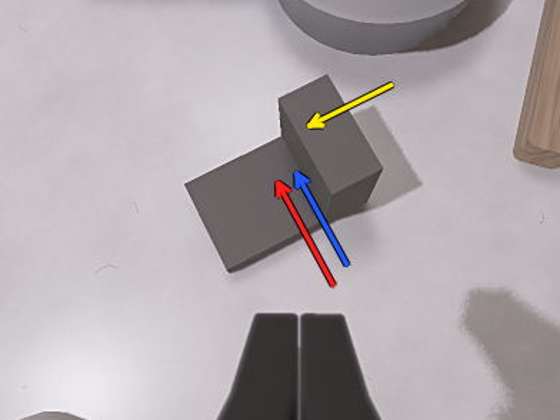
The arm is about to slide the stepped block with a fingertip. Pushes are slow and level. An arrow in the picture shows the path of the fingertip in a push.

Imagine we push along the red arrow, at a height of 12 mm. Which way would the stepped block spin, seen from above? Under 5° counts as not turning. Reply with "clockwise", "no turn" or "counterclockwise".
clockwise
